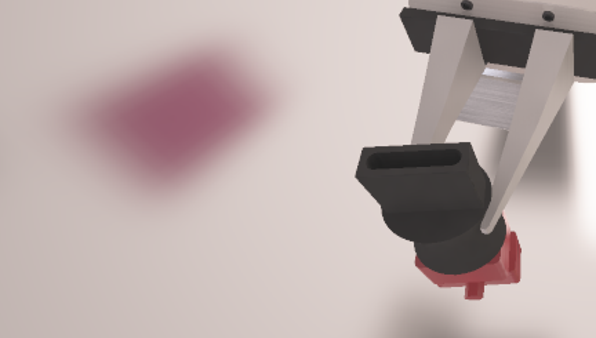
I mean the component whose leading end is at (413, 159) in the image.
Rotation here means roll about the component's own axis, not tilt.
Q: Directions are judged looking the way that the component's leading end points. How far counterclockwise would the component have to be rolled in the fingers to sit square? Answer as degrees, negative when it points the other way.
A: 14
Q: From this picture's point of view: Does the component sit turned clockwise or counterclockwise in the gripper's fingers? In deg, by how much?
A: counterclockwise, 14°
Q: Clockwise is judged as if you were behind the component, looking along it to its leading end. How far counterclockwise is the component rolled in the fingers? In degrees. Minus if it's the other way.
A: -14
